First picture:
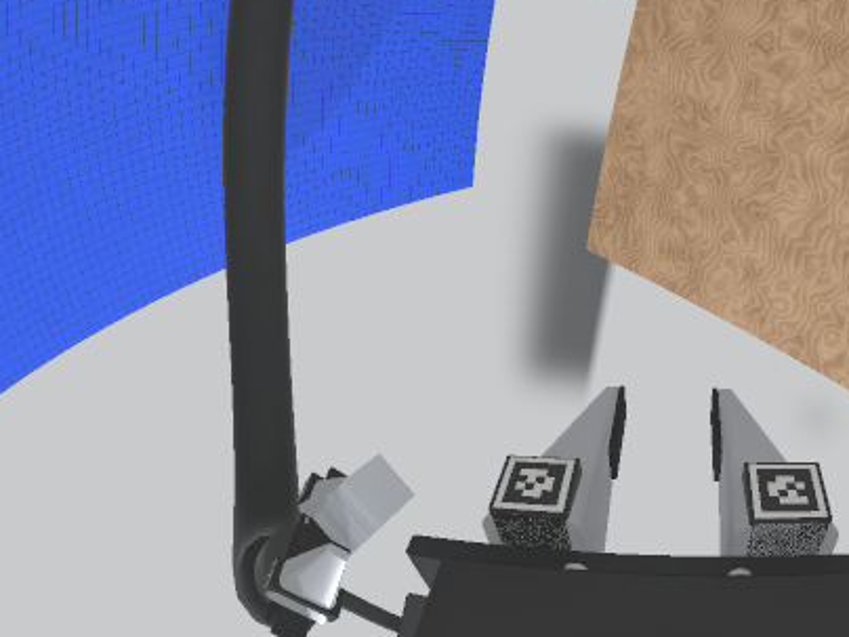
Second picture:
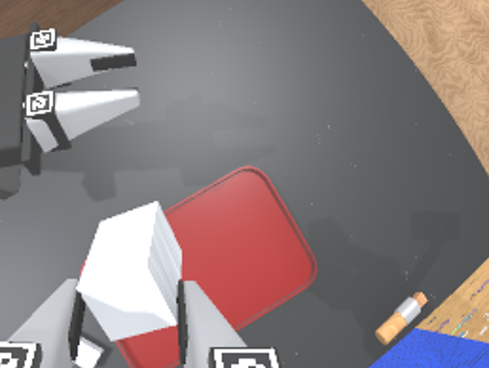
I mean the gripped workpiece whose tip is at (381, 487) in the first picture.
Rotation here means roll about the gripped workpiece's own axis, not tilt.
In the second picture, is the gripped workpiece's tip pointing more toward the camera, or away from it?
Away
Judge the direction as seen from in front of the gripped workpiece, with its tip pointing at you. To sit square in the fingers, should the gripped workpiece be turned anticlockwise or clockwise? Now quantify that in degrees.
25.5 deg anticlockwise
